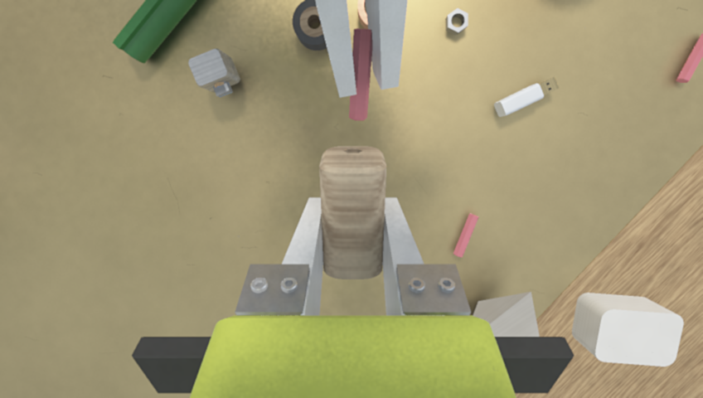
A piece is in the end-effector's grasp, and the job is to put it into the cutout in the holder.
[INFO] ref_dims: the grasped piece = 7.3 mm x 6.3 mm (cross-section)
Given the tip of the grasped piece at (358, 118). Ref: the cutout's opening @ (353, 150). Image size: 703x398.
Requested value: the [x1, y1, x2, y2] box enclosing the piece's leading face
[349, 116, 366, 120]
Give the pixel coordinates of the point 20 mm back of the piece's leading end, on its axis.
(361, 64)
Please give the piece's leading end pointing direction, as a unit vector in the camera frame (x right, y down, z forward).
[-0.06, 0.88, 0.47]
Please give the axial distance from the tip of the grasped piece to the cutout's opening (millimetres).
12.5
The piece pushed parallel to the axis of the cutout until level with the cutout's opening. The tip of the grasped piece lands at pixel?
(357, 149)
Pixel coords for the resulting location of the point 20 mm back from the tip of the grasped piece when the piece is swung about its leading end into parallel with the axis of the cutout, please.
(358, 63)
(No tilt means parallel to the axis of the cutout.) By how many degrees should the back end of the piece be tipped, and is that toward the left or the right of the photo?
3.4°, toward the left.
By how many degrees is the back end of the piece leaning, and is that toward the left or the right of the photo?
3.4°, toward the right.
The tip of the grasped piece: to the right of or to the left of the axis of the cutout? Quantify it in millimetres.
1.9 mm right
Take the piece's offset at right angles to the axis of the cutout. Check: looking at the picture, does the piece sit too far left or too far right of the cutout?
Too far right
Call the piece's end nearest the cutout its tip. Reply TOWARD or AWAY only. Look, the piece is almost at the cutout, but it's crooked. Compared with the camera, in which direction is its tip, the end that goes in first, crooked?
AWAY
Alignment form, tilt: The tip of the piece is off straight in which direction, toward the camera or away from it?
The tip is off straight by 5.3° away from the camera.
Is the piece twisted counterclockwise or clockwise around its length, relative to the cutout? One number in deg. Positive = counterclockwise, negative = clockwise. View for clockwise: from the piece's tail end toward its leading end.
10.7
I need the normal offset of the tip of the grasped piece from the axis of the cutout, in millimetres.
2.3
